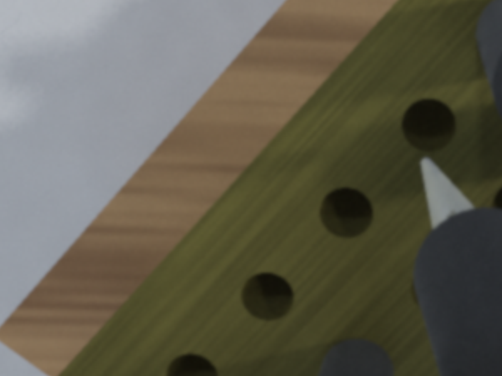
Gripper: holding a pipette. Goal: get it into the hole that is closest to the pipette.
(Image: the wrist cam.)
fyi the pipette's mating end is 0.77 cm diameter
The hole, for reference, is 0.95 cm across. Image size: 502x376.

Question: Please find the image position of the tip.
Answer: (426, 163)

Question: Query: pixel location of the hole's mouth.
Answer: (429, 125)

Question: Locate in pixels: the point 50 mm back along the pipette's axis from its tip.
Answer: (486, 282)

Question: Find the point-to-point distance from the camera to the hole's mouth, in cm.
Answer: 15.6 cm

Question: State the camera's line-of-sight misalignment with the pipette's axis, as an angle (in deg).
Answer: 15°

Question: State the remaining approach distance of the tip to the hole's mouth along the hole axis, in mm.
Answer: Can't tell exactly from nearly end-on: roughly 18 to 35 mm. A side view would settle it.

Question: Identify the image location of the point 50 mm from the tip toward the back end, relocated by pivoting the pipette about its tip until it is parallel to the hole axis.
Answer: (413, 284)

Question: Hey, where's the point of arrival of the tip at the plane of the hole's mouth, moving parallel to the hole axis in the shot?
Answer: (429, 132)

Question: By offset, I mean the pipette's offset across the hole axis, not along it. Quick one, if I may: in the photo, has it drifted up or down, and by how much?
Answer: Down, 1.3 mm

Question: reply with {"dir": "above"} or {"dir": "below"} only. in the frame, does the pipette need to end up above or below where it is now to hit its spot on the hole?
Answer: {"dir": "above"}

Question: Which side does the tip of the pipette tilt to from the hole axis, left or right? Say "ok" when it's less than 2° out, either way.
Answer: Left

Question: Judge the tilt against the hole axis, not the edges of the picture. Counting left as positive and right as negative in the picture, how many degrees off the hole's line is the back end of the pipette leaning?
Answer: -8°
